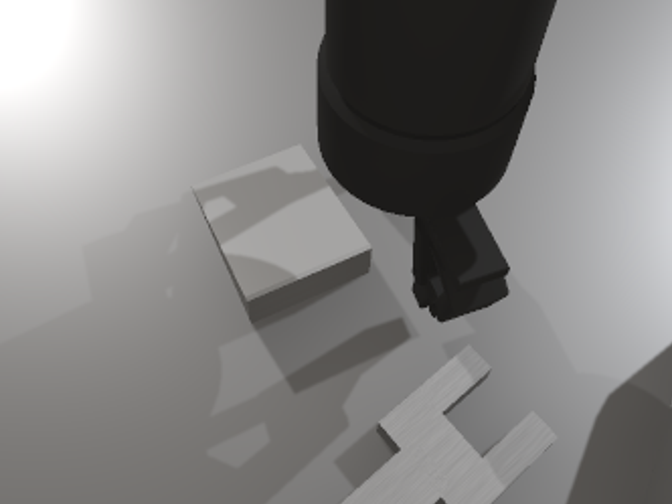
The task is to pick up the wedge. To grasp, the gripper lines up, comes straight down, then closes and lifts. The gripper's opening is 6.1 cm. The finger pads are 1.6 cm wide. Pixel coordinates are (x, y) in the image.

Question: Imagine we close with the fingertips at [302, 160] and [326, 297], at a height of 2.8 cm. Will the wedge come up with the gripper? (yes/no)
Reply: no
